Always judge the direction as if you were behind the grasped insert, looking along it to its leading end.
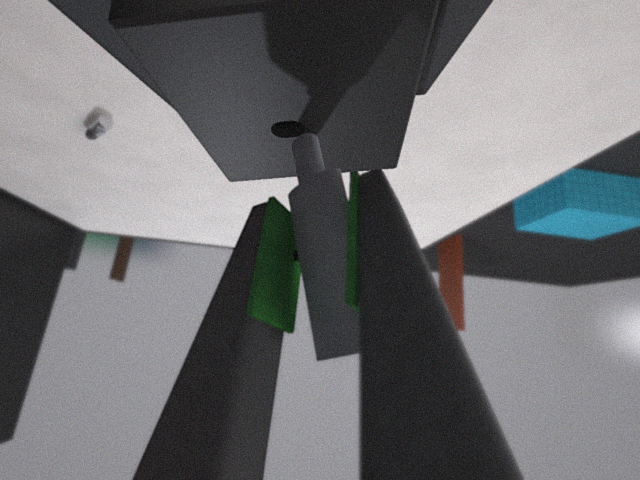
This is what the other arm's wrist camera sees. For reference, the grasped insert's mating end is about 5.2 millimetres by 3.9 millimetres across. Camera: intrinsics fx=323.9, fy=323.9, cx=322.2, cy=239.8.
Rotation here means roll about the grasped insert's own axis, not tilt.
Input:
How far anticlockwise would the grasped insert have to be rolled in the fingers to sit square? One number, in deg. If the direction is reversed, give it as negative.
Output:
-9.2
